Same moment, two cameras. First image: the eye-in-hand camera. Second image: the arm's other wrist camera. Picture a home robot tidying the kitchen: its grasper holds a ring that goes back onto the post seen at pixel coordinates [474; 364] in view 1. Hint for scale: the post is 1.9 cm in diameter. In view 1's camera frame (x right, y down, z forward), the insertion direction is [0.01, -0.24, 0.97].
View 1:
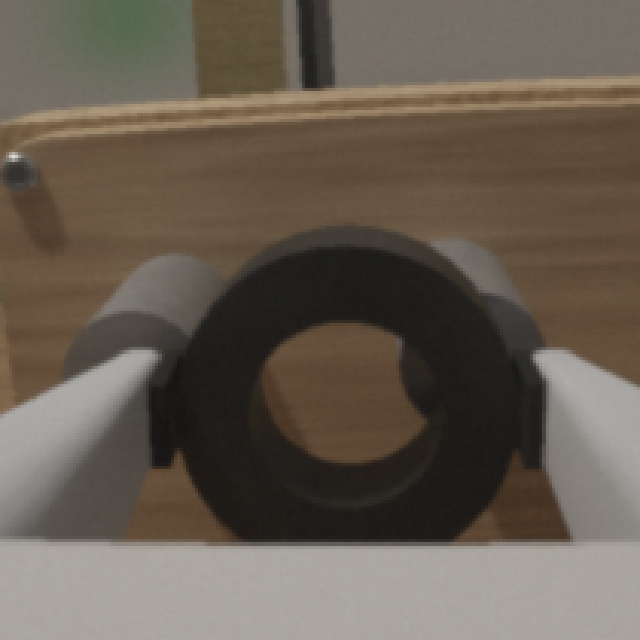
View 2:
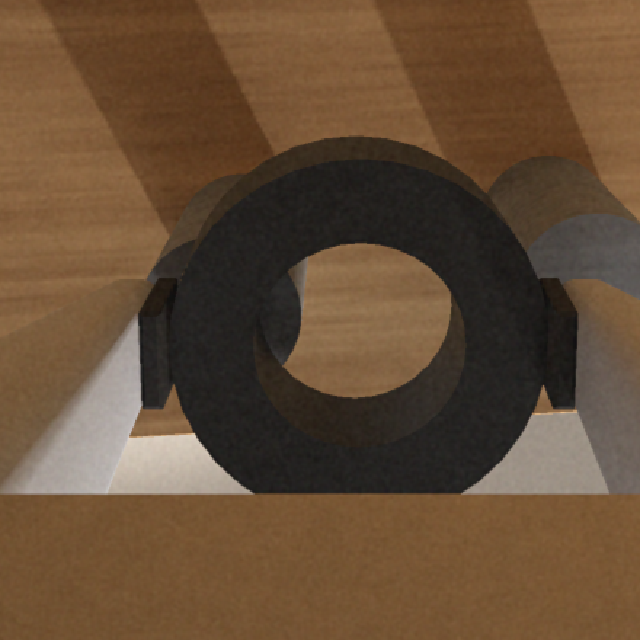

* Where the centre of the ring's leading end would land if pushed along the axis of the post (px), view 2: (355, 302)
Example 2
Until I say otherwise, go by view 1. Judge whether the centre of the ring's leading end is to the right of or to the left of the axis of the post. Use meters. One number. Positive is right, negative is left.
-0.016
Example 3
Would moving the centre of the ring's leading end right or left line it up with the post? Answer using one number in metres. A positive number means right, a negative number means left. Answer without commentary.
0.016
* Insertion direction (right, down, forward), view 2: [-0.01, -0.24, 0.97]
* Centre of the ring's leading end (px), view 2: (355, 306)
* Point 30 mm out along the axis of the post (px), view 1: (498, 437)
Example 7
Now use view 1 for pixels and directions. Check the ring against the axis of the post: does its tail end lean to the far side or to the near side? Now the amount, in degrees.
Near side, 0.3°
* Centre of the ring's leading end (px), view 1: (350, 380)
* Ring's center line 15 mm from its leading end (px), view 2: (359, 344)
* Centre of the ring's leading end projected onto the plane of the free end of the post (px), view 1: (350, 376)
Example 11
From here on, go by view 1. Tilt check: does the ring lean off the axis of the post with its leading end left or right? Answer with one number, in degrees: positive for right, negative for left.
1.3
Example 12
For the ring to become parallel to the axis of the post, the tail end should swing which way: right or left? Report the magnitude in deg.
Right, 1.3°
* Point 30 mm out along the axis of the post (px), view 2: (193, 400)
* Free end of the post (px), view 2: (220, 315)
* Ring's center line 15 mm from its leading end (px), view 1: (346, 415)
